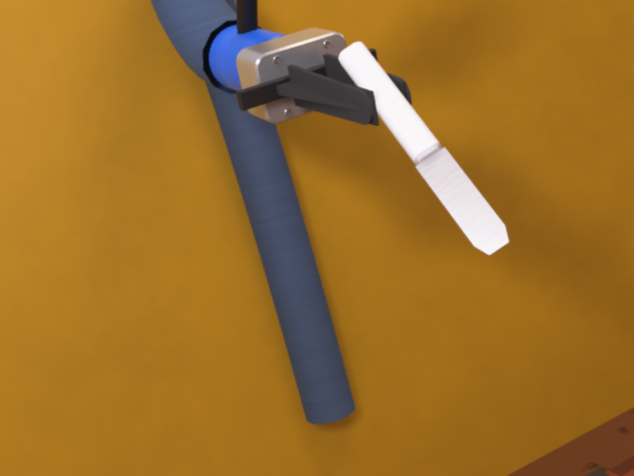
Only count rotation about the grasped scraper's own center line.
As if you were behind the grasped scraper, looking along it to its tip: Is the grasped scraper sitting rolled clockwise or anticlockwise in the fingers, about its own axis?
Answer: Clockwise
